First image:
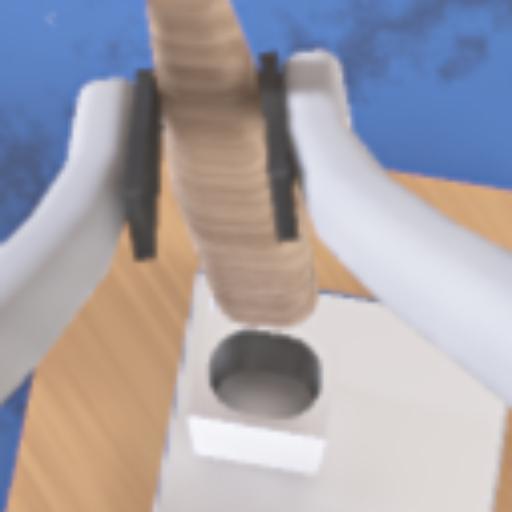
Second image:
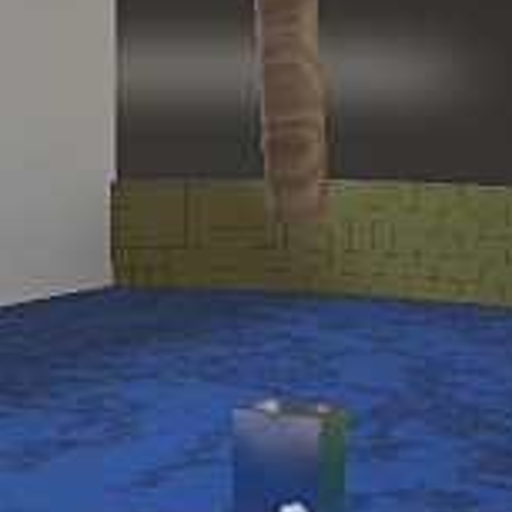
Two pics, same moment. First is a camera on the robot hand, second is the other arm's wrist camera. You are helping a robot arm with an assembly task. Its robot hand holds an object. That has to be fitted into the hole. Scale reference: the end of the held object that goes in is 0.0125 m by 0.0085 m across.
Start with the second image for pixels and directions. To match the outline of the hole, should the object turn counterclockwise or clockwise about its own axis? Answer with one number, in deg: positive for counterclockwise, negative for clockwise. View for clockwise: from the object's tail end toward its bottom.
-4

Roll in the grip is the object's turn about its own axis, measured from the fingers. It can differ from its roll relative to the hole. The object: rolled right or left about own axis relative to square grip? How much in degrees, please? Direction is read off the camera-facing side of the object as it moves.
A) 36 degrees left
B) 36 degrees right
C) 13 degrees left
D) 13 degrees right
C

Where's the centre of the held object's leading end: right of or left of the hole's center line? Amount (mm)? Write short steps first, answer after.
Bottom at (298, 224), hole at (291, 406)
Gap along the axis ≈ 36.9 mm
Pushed straight in, it lands at (295, 403)
Its miss has a component of 4.3 px right
Scale that way ≈ 4.91 px/mm
Offset = 4.3 / 4.91 = 0.9 mm
So: right, 0.9 mm

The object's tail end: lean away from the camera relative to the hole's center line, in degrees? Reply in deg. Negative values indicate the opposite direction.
3

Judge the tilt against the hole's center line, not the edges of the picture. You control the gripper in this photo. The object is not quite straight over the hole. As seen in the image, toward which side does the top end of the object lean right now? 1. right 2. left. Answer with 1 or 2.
2

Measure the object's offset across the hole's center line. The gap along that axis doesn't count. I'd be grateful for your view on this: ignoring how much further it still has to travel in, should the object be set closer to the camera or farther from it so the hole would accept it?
closer
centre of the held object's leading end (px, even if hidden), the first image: (268, 298)
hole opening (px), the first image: (265, 374)
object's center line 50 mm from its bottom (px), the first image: (235, 178)
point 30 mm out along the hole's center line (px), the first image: (266, 336)
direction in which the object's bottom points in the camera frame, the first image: [0.09, 0.31, 0.95]
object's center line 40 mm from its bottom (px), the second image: (287, 31)
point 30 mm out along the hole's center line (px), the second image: (293, 259)
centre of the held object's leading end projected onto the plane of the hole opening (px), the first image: (266, 350)

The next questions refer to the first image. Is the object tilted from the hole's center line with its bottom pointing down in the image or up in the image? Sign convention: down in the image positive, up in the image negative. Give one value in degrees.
2

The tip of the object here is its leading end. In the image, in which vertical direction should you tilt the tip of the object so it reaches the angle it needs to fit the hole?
Up

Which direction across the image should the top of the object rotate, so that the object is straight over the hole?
Right

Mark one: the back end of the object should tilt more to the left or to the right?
right
